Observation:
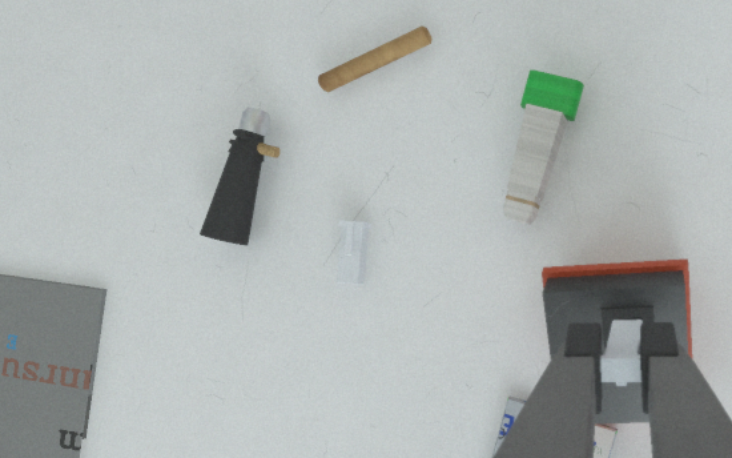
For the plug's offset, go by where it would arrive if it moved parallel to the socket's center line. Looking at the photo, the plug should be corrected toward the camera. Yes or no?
No

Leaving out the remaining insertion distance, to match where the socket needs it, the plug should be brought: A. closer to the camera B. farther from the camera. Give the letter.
B

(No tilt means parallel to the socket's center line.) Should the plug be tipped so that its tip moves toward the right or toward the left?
Its tip should move toward the left.
